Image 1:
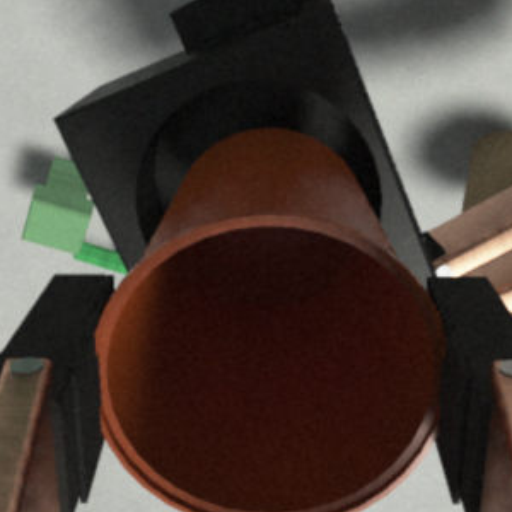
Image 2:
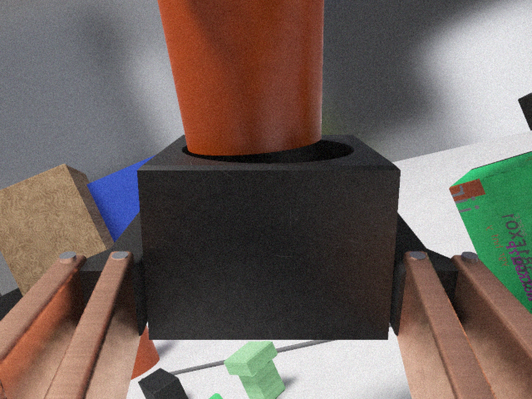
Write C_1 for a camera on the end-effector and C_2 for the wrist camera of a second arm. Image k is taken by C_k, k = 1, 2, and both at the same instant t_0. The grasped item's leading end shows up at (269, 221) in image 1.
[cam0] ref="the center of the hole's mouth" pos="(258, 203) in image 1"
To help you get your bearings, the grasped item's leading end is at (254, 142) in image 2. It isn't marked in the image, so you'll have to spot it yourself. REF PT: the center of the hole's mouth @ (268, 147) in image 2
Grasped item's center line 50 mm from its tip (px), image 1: (270, 312)
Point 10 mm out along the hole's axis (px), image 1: (255, 214)
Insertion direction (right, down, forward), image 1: [0.04, -0.31, 0.95]
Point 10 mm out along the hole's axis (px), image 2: (268, 118)
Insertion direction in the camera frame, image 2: [0.00, 0.97, 0.26]
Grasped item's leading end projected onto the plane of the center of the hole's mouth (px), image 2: (254, 148)
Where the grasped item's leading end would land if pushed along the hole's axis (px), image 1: (270, 218)

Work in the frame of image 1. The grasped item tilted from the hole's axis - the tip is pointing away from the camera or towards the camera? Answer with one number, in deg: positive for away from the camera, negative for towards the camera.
-4

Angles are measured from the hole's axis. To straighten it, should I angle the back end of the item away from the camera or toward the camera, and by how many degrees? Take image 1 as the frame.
Toward the camera, 4 degrees

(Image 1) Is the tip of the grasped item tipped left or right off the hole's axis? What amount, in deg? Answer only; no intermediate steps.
Left, 3 degrees

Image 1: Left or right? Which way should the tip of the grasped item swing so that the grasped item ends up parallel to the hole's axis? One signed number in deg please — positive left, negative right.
-3

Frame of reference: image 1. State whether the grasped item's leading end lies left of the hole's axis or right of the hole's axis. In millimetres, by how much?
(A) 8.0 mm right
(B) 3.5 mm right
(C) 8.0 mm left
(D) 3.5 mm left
B

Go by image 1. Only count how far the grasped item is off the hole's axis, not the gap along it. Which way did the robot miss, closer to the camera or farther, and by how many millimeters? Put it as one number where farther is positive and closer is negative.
+3.2 mm

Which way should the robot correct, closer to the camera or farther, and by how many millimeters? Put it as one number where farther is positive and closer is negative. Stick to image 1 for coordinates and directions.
-3.2 mm

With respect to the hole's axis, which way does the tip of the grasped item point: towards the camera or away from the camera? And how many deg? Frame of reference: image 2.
Away, 1 degree

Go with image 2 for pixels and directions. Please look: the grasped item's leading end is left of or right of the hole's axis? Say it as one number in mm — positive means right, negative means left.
-4.6
